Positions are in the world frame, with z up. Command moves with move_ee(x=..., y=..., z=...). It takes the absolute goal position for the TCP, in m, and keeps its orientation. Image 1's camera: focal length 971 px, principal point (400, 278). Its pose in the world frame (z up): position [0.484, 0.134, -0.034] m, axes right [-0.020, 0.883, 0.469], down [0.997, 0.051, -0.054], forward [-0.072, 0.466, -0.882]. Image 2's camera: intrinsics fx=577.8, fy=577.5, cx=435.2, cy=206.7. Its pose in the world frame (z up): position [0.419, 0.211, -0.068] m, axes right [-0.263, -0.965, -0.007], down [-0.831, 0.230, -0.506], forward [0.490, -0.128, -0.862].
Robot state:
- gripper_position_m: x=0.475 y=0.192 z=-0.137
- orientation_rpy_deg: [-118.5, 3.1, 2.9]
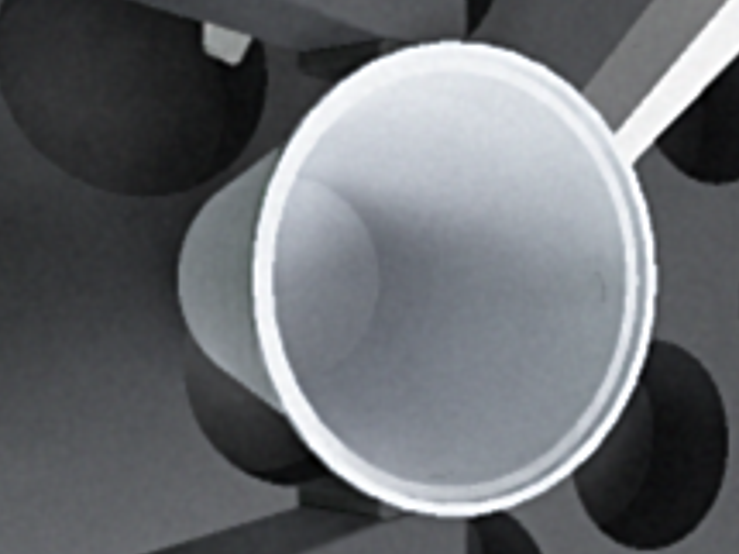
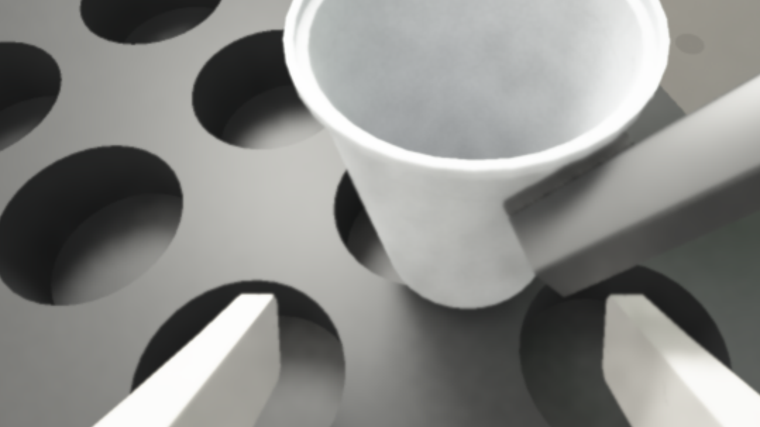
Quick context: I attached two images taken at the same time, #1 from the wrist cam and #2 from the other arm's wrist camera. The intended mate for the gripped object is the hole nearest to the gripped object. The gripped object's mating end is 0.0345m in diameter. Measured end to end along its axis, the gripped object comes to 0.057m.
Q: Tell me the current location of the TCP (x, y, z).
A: x=0.475 y=0.192 z=-0.137

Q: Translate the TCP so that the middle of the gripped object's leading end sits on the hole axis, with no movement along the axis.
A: move_ee(x=0.488, y=0.198, z=-0.137)

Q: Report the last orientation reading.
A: [-118.5, 3.1, 2.9]

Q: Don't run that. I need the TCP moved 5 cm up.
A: move_ee(x=0.475, y=0.192, z=-0.087)
